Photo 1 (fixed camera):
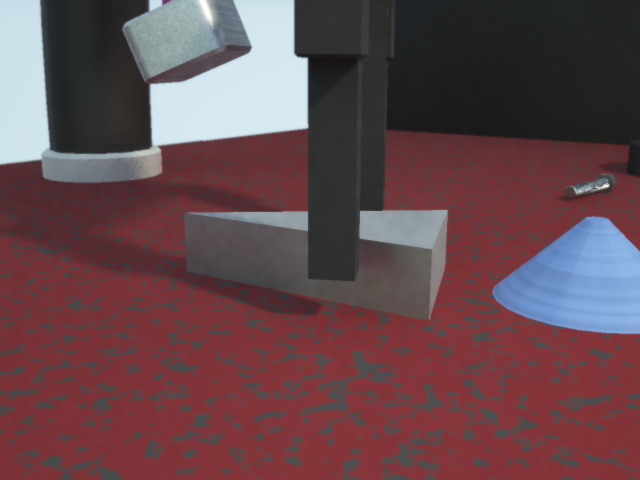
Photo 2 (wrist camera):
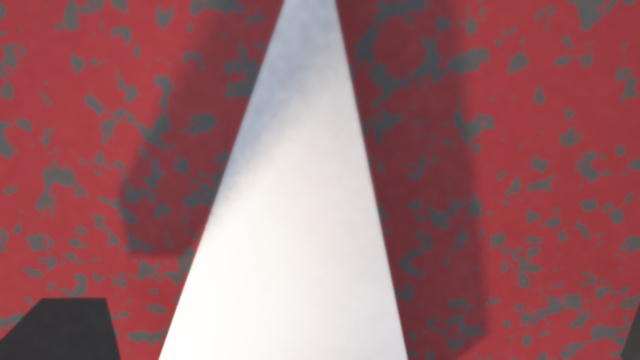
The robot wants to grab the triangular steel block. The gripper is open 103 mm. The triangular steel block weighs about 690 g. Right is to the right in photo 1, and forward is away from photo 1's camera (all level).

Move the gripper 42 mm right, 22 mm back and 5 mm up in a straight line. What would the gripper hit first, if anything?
Nothing
